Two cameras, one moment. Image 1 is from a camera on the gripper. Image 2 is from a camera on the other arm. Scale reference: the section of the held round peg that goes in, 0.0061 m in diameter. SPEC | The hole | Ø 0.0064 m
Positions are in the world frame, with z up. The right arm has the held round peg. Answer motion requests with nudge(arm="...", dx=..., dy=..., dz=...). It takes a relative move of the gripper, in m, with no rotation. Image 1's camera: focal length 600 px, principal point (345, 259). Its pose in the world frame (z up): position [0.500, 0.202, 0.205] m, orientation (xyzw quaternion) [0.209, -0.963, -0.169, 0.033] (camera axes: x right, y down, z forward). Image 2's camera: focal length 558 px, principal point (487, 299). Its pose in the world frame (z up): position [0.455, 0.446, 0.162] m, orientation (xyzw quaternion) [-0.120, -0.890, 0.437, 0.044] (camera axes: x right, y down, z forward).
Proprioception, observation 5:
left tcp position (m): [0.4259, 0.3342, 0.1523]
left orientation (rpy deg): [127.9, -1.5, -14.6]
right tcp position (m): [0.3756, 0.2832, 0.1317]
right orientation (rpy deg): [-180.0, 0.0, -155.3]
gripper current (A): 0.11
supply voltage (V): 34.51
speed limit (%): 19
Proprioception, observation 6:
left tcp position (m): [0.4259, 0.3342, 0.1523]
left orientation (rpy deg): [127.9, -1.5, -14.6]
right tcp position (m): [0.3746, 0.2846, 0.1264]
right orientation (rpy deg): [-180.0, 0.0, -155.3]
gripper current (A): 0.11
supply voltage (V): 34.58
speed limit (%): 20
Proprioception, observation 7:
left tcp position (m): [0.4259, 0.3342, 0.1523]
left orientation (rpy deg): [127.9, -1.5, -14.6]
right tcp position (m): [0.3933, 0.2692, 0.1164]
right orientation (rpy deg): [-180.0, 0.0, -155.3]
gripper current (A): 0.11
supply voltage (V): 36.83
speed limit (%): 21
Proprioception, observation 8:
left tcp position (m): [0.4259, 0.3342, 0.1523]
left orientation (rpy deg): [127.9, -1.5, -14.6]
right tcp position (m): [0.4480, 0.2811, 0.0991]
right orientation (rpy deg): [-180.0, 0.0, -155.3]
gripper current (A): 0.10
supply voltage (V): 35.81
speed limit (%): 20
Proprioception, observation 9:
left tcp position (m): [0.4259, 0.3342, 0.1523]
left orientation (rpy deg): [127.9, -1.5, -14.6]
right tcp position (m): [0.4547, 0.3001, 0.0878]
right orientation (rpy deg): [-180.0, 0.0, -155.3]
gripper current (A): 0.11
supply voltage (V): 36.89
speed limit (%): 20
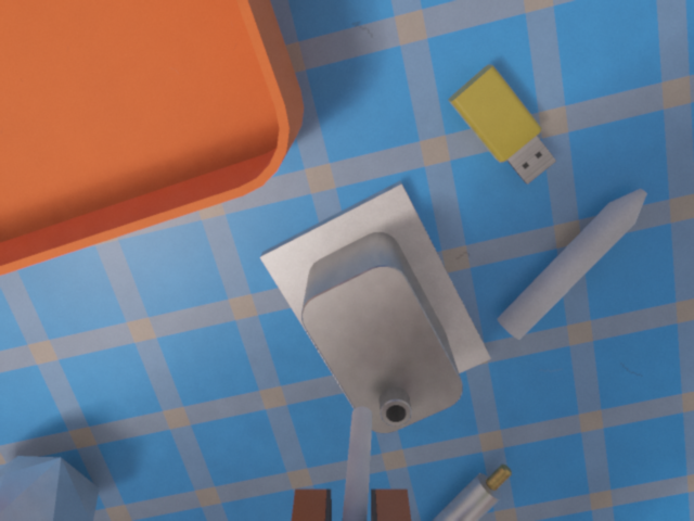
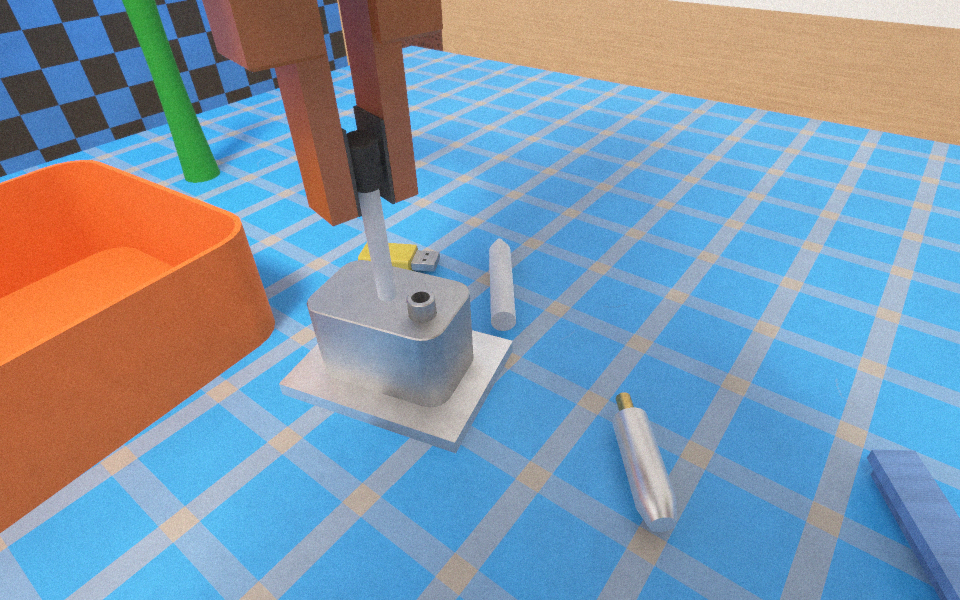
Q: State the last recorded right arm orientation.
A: [-180.0, 0.0, -155.3]
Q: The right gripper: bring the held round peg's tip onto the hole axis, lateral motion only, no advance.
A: nudge(arm="right", dx=-0.0108, dy=-0.0017, dz=0.0000)
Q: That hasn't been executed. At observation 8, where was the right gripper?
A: [0.4480, 0.2811, 0.0991]
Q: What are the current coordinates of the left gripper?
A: [0.4259, 0.3342, 0.1523]
